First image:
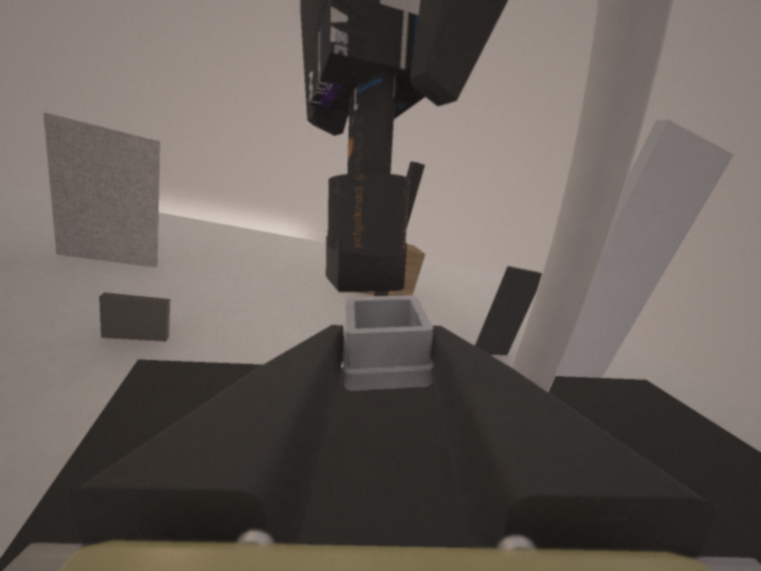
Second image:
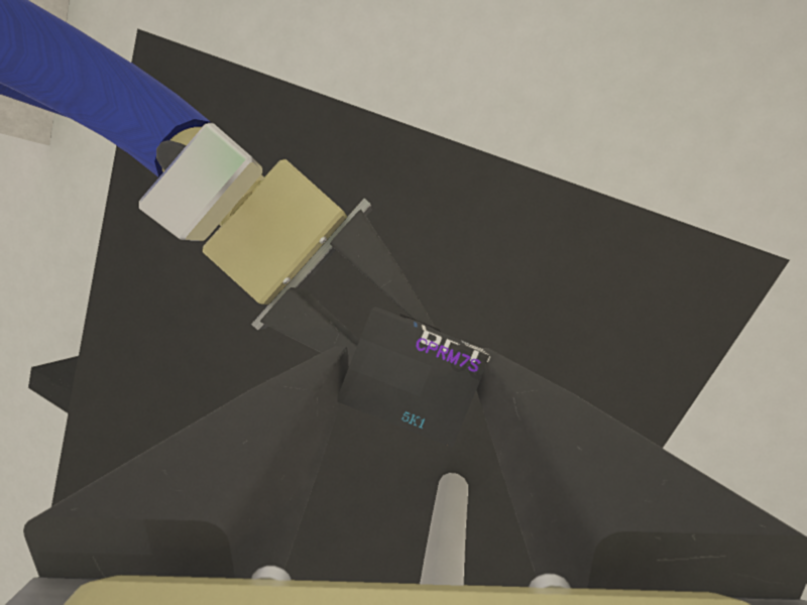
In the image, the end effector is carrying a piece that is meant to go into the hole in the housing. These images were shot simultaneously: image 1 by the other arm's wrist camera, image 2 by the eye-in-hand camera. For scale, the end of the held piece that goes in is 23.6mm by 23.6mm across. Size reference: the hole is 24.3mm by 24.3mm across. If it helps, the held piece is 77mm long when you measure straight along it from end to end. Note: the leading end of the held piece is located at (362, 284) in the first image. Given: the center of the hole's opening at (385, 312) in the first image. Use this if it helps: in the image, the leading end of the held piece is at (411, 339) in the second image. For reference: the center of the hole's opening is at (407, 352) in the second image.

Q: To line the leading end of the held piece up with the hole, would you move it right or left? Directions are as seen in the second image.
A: Left
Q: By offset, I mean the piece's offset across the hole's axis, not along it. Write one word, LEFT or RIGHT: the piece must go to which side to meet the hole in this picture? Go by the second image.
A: LEFT
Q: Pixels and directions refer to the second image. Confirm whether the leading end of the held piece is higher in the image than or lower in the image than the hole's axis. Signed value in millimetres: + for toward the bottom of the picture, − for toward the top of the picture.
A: -8
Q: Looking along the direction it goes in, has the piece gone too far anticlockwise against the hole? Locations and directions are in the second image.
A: Yes
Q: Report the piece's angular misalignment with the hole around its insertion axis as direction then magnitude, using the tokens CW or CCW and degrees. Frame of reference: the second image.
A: CCW 13
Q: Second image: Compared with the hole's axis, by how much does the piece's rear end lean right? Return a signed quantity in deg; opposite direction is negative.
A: +5
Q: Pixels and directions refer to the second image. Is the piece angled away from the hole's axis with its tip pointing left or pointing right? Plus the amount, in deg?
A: 5° left
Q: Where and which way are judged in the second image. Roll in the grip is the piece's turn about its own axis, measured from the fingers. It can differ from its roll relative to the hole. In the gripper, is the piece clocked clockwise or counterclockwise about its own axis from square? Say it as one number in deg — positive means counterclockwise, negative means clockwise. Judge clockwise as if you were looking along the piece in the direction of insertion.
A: -21
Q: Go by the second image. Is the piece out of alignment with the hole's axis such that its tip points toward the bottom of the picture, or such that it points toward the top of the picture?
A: Up
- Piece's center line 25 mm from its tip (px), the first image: (365, 215)
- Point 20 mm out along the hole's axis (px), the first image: (386, 263)
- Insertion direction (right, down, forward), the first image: [-0.01, 0.93, 0.36]
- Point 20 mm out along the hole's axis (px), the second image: (403, 355)
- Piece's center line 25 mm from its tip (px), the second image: (412, 348)
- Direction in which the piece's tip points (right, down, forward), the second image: [0.02, -0.06, 1.00]
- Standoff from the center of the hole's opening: 13 mm
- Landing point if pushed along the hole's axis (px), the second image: (413, 339)
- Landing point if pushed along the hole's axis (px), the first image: (362, 314)
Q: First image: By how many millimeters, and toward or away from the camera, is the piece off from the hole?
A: 2 mm toward the camera.
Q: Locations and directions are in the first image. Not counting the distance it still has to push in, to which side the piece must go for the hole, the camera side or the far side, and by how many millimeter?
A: To the far side, 2 mm.
